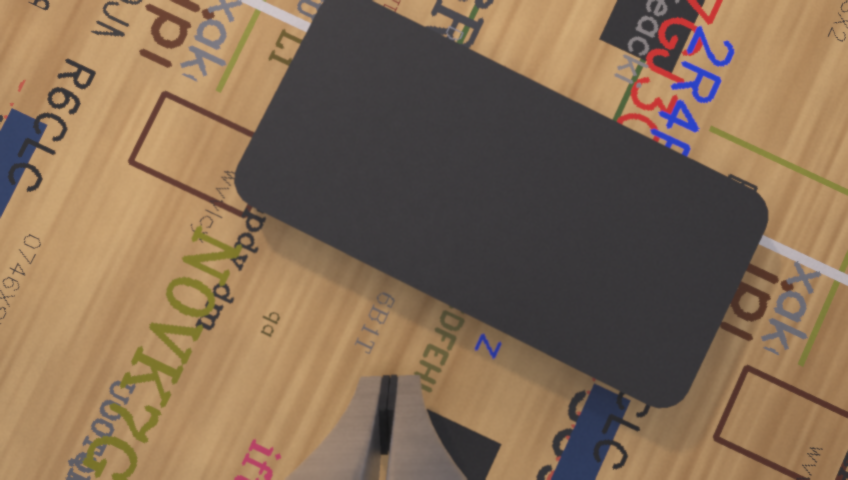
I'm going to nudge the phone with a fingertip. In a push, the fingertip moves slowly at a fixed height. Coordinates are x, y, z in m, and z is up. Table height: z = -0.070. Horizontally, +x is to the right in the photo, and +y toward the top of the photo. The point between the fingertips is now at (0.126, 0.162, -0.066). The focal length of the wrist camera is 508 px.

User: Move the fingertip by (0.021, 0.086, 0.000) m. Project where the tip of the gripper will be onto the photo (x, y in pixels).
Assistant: (458, 114)

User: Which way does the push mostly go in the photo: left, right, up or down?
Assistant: up

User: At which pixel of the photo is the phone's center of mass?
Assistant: (499, 198)

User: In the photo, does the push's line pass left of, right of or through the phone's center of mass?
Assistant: Left of it

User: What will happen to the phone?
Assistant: It slides, and turns clockwise by about 35° (seen from above).
